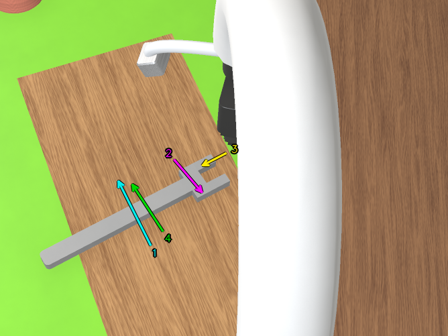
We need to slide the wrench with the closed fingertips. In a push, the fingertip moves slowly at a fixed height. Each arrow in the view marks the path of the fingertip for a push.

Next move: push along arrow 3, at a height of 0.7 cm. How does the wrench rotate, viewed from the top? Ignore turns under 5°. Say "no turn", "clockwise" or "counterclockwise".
no turn
